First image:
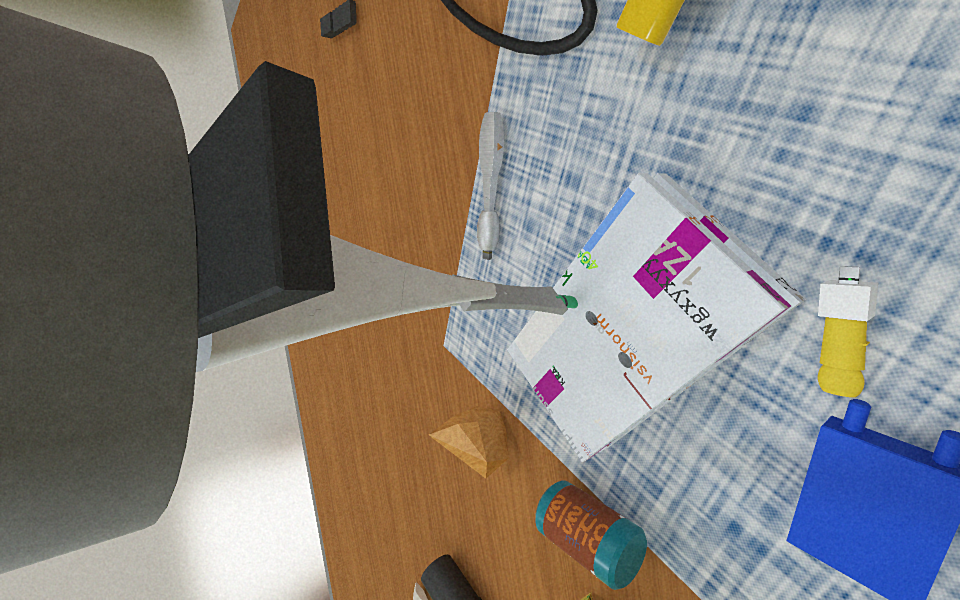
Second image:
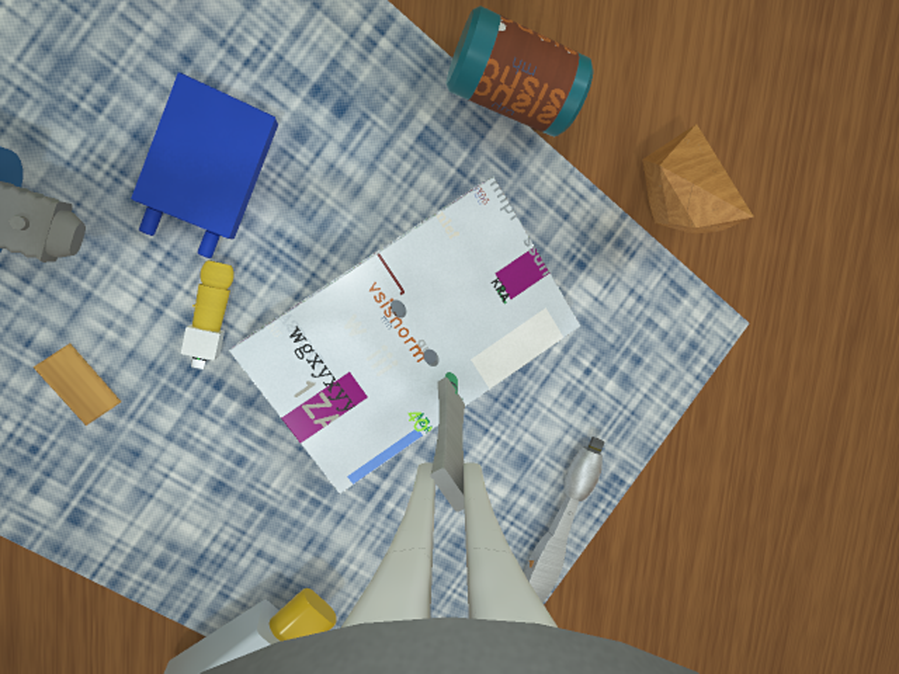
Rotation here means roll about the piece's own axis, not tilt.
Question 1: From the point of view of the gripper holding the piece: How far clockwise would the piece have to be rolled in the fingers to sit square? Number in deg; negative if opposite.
31

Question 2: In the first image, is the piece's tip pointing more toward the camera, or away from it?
Away

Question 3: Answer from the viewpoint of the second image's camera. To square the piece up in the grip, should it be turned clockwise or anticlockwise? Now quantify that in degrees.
31 degrees clockwise

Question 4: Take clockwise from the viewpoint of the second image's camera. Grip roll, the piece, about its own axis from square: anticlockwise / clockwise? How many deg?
31 degrees anticlockwise

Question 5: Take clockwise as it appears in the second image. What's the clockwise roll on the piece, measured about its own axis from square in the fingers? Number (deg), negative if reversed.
-31
